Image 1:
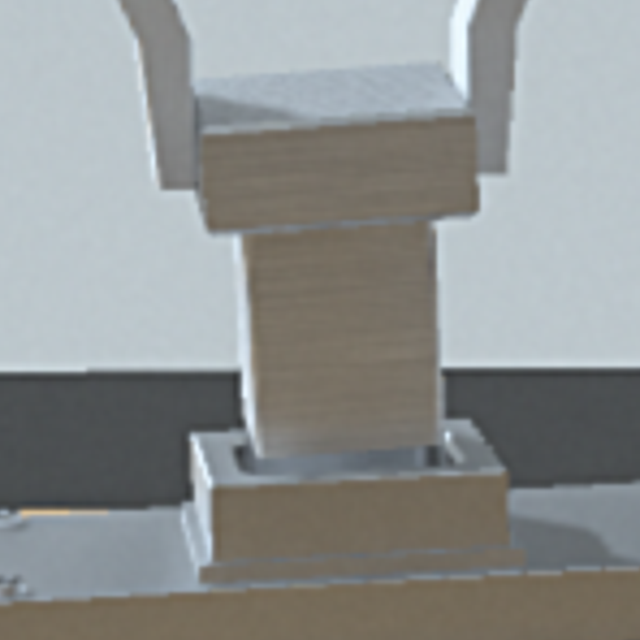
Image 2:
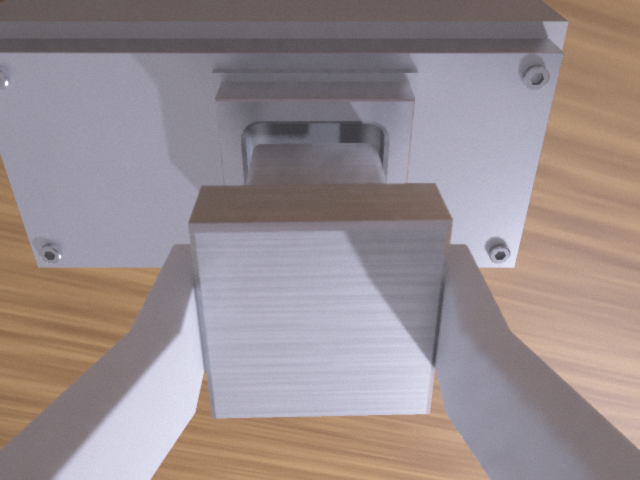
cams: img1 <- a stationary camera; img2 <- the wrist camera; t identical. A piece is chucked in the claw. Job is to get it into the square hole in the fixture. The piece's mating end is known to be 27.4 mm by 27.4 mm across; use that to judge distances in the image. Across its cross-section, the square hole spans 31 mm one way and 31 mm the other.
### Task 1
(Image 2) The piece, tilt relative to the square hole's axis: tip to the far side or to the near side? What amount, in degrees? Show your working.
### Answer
Tip at [315, 200]
30 mm back along its center line: [318, 268]
If it were straight, that would be at [314, 280]
The difference has a component of 11.7 px to the near side
At about 4.23 px/mm, that's 11.7 / 4.23 = 2.8 mm
Its back end leans asin(2.8 / 30) = 5° that way, so its tip points to the far side
Answer: 5° to the far side
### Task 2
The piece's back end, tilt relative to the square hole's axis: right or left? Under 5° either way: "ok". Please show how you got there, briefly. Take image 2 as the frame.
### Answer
Tip at [315, 200]
30 mm back along its center line: [318, 268]
If it were straight, that would be at [314, 280]
The difference has a component of 4.2 px right
At about 5.32 px/mm, that's 4.2 / 5.32 = 0.8 mm
Its back end leans asin(0.8 / 30) = 2° that way, so its tip points left
Answer: ok
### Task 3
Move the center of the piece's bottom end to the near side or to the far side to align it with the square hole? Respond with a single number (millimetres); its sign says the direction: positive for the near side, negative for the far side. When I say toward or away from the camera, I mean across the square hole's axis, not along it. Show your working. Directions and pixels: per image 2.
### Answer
Image 2: tip at [315, 200], square hole at [315, 187]
Image 1: tip at [342, 427], square hole at [344, 450]
Let g be the gap along the axis, d the offset away from image 2's camera, and s the offset to the right in image 2
s ≈ 0.0 mm
In image 2 it looks 2.9 mm out along the axis: 0.49 g + 0.87 d = 2.9
In image 1 it looks 3.4 mm out along the axis: 0.98 g + 0.18 d - 0.01 s = 3.4
Solving: g = 3.2 mm, d = 1.5 mm
Answer: 1.5
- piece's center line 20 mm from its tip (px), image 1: [335, 294]
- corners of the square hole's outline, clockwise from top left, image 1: [232, 437], [435, 426], [461, 463], [246, 475]
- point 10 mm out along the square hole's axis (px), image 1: [341, 383]
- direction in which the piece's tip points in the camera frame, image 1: [0.06, 0.93, 0.36]
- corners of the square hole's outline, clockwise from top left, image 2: [244, 125], [386, 125], [378, 242], [253, 242]
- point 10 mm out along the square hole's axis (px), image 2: [315, 210]
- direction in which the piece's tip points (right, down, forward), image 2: [-0.03, -0.49, 0.87]
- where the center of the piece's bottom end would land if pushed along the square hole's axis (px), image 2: [315, 193]
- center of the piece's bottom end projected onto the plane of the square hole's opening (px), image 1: [343, 448]
